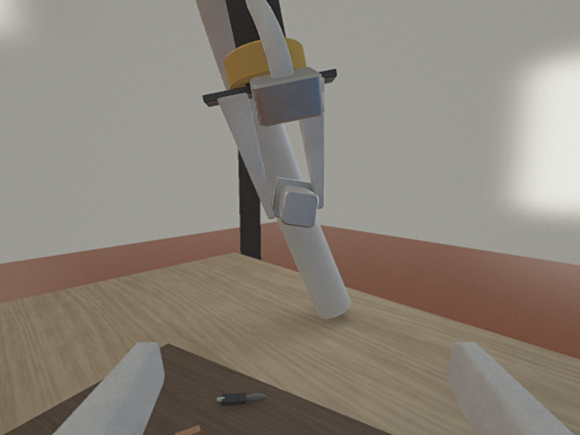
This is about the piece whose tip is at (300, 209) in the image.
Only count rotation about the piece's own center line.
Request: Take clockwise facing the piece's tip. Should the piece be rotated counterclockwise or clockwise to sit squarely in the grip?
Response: counterclockwise
